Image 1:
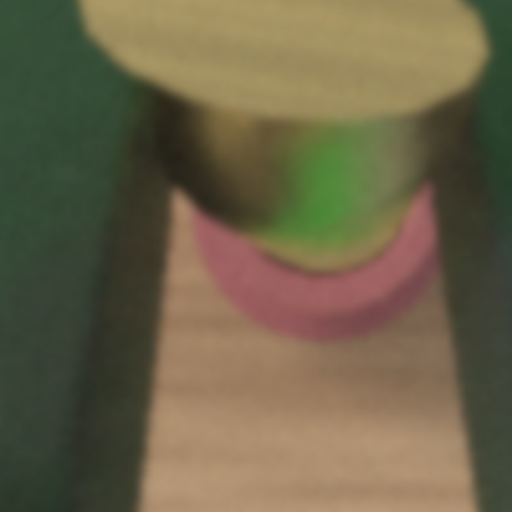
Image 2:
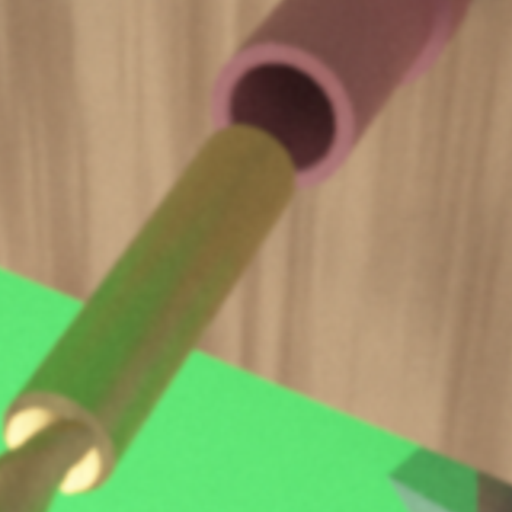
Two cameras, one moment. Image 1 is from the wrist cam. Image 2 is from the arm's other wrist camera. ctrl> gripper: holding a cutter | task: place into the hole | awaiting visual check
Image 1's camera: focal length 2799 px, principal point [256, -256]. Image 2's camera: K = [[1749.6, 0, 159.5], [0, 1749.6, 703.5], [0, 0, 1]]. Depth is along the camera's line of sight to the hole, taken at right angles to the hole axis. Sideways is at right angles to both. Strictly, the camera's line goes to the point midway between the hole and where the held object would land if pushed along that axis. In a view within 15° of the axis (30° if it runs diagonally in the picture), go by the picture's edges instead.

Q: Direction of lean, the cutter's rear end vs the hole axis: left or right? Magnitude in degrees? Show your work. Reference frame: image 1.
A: Leading end at [326, 186]
50 mm back along its center line: [316, 148]
If it were straight, that would be at [333, 123]
The difference has a component of 17.6 px left
At about 19.62 px/mm, that's 17.6 / 19.62 = 0.9 mm
Its rear end leans asin(0.9 / 50) = 1° that way, so its leading end points right
Answer: 1° left
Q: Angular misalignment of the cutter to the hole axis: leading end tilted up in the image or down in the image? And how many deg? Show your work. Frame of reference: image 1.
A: Leading end at [326, 186]
50 mm back along its center line: [316, 148]
If it were straight, that would be at [333, 123]
The difference has a component of 24.2 px down in the image
At about 19.74 px/mm, that's 24.2 / 19.74 = 1.2 mm
Its rear end leans asin(1.2 / 50) = 1° that way, so its leading end points up in the image
Answer: 1° up
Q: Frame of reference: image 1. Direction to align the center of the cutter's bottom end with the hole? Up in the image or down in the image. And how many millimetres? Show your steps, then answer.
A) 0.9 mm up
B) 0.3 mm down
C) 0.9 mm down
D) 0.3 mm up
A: Leading end at [326, 186], hole at [324, 184]
Gap along the axis ≈ 11.7 mm
Pushed straight in, it lands at [325, 196]
Its miss has a component of 12.3 px down in the image
Scale that way ≈ 13.93 px/mm
Offset = 12.3 / 13.93 = 0.9 mm
Answer: A
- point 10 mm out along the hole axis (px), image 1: [325, 175]
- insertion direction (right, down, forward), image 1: [0.02, 0.22, 0.98]
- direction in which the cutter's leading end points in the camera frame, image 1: [0.04, 0.19, 0.98]
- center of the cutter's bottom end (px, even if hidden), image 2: [250, 168]
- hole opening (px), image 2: [281, 118]
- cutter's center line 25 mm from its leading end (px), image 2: [164, 291]
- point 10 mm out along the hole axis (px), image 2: [248, 160]
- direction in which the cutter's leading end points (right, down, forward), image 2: [0.38, -0.69, 0.61]
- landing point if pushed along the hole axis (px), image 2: [288, 119]
